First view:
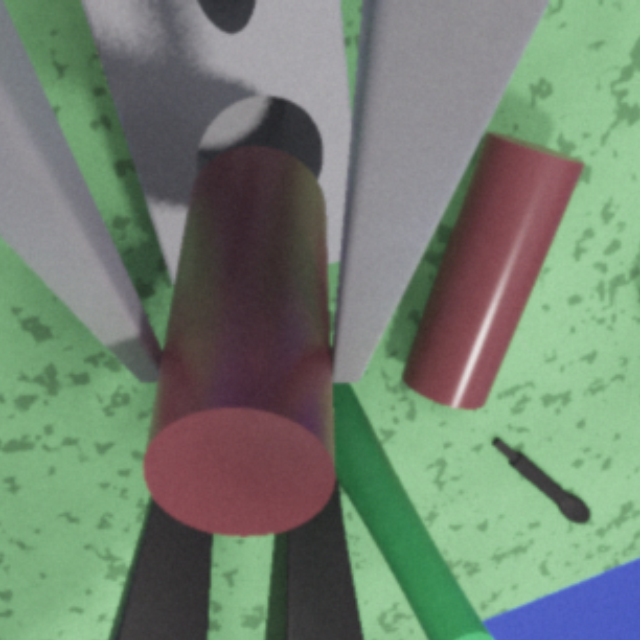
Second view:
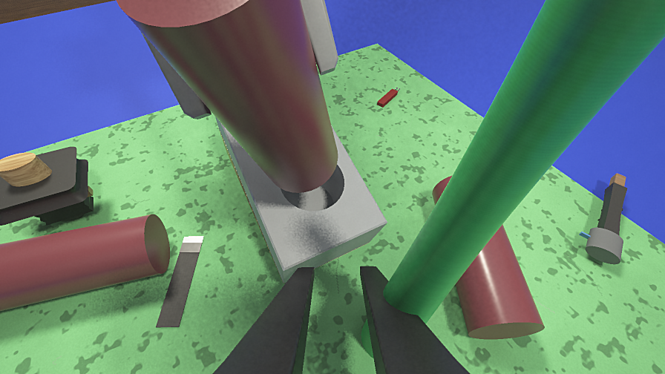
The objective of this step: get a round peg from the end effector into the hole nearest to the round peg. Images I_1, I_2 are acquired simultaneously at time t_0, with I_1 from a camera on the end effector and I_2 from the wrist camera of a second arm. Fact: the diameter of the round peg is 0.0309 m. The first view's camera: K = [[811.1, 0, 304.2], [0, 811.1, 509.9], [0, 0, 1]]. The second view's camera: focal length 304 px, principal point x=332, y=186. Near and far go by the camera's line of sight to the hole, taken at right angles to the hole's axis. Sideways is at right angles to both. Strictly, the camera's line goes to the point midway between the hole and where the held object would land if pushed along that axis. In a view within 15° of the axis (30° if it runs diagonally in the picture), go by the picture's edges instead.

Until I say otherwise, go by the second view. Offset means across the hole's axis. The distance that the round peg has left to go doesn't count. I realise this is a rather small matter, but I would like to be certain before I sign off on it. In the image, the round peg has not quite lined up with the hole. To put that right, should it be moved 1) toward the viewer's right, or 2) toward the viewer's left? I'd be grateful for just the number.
1
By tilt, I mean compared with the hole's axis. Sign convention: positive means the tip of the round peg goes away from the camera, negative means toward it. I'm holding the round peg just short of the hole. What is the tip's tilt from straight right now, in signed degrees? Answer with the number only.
7
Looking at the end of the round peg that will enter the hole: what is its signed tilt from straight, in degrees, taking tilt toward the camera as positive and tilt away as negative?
-7°
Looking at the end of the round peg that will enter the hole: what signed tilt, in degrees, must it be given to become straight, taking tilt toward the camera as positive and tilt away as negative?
7°
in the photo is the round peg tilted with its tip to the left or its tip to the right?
right
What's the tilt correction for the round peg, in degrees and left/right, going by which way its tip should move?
15° left
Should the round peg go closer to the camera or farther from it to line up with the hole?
Farther
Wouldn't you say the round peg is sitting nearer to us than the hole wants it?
Yes
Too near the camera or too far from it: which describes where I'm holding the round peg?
Too near the camera.
